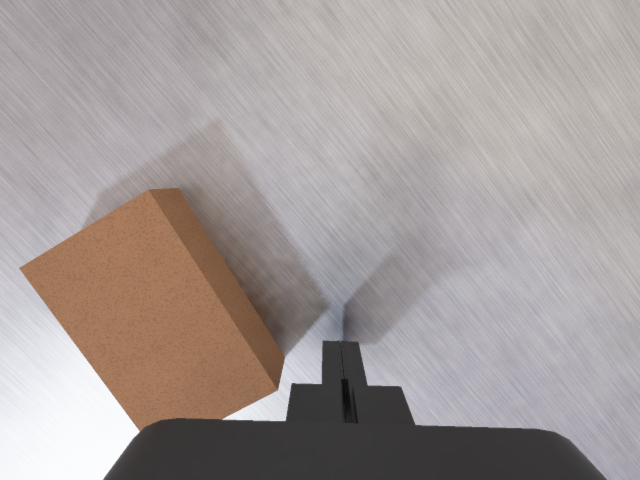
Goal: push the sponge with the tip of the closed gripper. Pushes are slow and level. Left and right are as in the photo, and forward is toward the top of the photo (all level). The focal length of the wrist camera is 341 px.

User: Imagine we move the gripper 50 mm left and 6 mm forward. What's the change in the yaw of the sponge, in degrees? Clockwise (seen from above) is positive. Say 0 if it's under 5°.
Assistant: 11

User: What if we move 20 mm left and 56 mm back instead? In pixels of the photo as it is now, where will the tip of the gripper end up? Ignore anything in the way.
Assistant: (300, 460)

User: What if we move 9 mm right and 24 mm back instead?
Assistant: (357, 403)

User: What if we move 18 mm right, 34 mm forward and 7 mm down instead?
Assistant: (377, 288)
